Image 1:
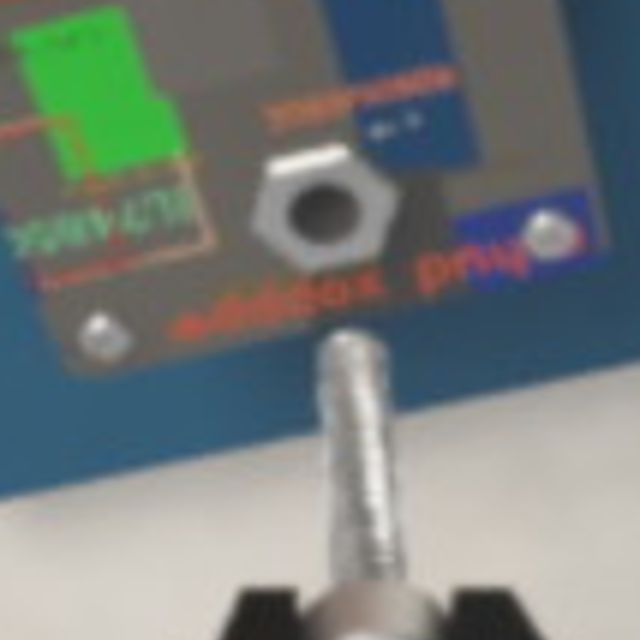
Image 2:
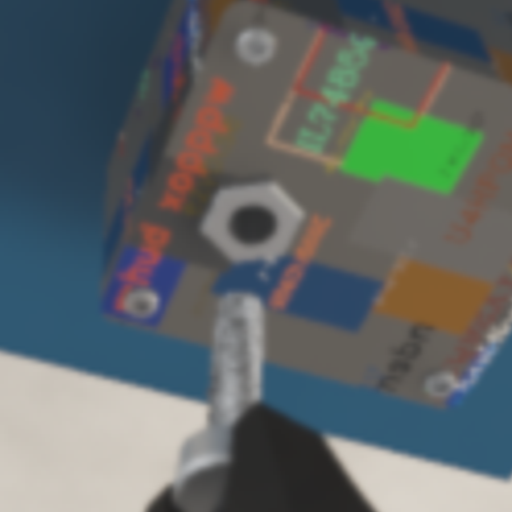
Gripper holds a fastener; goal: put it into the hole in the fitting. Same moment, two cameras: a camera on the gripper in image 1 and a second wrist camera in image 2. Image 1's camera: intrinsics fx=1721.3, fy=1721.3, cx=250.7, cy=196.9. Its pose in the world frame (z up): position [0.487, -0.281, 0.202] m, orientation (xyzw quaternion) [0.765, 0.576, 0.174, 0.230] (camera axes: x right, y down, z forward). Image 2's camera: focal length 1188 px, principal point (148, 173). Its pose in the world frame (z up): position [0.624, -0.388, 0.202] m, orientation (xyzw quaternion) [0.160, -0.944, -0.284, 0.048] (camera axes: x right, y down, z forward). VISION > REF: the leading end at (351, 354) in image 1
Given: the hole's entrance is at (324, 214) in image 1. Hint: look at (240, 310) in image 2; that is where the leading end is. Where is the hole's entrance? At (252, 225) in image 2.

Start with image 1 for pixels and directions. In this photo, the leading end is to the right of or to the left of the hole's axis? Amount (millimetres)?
1.6 mm right

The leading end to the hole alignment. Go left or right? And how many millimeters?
1.6 mm left

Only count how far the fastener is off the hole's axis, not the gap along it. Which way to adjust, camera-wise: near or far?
Near.

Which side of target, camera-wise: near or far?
Far.

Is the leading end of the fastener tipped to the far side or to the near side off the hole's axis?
near side

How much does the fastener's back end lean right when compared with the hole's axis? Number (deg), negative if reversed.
0
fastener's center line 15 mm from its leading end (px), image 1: (361, 488)
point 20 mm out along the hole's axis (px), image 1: (333, 344)
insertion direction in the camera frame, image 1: [0.00, -0.55, 0.83]
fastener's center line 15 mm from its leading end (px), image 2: (234, 385)
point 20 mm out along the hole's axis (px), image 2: (263, 316)
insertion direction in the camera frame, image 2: [0.00, -0.55, 0.83]
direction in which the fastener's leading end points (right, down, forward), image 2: [0.11, -0.49, 0.86]
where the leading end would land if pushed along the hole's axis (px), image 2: (232, 225)
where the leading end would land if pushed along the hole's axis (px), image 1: (342, 234)
